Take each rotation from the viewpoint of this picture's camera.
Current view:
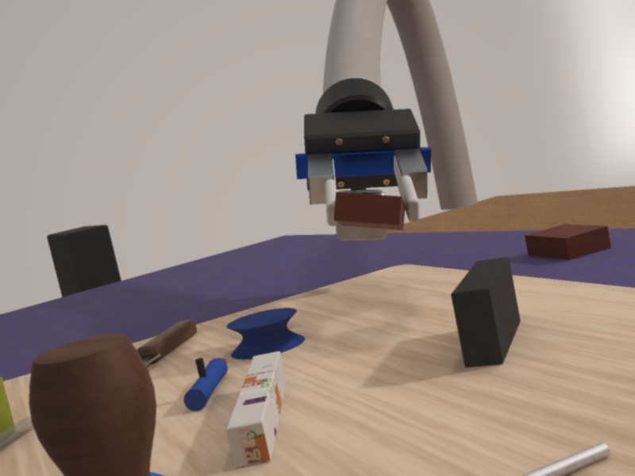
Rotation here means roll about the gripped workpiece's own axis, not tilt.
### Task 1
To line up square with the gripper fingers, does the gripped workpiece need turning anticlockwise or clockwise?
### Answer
Anticlockwise
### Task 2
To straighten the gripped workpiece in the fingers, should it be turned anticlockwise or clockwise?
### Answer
Anticlockwise
